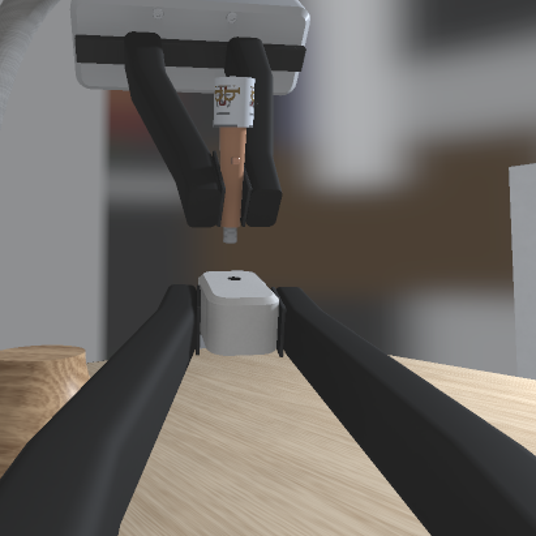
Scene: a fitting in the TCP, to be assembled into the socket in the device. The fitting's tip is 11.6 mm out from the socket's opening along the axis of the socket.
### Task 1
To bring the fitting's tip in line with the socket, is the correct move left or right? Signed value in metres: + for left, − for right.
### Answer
-0.0018
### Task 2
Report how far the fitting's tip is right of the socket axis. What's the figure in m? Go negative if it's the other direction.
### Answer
-0.0018
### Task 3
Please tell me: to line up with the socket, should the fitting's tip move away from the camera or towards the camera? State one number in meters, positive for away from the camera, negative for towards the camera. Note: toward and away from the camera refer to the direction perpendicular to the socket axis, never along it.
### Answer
0.0004
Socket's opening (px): [234, 278]
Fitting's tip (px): [229, 241]
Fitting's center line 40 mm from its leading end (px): [233, 107]
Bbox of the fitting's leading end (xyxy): [223, 240, 236, 243]
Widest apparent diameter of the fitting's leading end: 13 px
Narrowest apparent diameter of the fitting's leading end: 3 px
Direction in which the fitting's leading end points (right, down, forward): [-0.02, 0.98, 0.19]
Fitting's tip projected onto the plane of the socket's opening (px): [228, 278]
